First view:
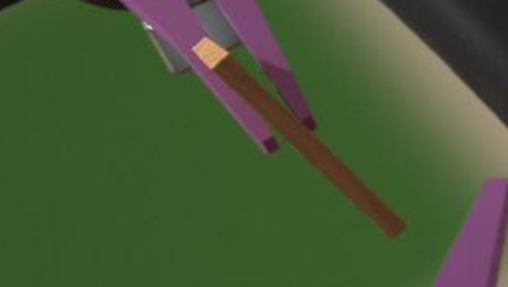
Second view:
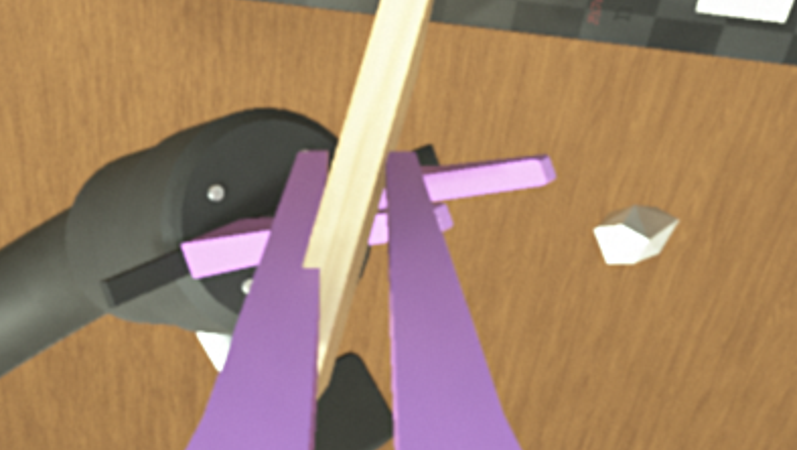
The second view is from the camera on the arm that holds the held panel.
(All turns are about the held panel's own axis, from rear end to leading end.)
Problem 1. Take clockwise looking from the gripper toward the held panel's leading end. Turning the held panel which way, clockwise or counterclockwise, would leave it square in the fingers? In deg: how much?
Counterclockwise, 16 deg
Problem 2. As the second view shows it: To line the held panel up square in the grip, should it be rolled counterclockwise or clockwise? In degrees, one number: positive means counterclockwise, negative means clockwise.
16
